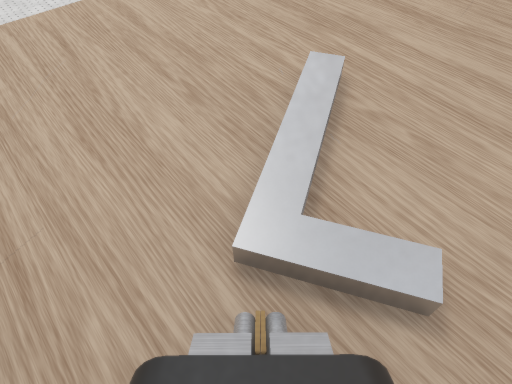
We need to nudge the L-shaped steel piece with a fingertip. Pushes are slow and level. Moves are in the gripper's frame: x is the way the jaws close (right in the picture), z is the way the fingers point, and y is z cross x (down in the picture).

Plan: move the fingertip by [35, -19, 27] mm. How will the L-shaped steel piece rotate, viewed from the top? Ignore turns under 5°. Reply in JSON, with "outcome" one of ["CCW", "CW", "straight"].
{"outcome": "CCW"}
